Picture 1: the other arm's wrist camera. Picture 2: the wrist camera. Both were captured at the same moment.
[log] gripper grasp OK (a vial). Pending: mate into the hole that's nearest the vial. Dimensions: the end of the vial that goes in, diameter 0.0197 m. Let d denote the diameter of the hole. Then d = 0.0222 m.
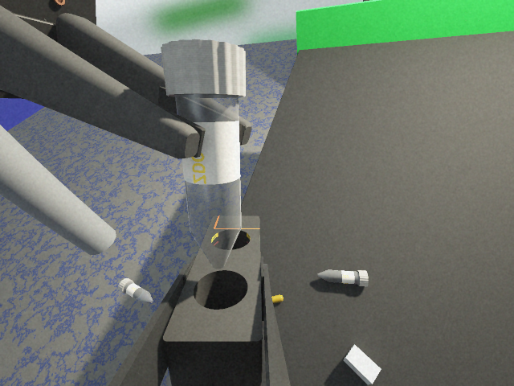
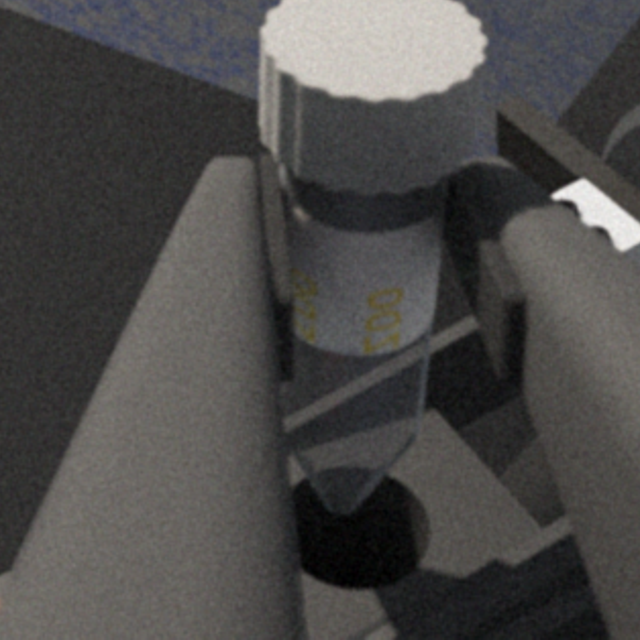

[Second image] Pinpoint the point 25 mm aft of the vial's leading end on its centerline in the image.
x=349, y=373

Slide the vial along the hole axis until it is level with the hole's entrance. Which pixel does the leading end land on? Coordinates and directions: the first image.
x=219, y=282

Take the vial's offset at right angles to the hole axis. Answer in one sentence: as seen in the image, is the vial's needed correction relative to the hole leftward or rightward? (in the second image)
Its needed correction is rightward.

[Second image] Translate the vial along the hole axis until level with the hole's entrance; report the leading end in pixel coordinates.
x=337, y=539

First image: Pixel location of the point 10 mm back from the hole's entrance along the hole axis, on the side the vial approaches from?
x=219, y=267

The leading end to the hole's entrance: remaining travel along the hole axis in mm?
8.7 mm

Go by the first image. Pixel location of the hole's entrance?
x=221, y=287

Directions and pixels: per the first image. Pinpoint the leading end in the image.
x=218, y=265

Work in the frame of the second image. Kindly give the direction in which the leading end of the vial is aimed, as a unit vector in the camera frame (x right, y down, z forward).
[0.00, 0.82, 0.57]

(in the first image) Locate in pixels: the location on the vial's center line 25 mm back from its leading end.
x=215, y=209

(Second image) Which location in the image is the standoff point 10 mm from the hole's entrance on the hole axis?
x=357, y=479

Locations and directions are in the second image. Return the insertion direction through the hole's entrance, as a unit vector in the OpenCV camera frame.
[0.00, 0.82, 0.57]

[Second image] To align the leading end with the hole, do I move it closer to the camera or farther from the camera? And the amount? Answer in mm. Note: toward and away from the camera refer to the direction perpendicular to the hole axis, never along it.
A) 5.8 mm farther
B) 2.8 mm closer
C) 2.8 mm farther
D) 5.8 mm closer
C

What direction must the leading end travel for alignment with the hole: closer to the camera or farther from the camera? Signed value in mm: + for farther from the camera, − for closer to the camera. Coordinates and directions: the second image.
+2.8

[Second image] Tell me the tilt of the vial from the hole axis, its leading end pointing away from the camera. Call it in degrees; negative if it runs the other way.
0

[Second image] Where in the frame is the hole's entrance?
x=353, y=525

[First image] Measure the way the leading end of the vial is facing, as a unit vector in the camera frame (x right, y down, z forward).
[0.00, 0.94, 0.34]

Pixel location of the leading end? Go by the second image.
x=340, y=500
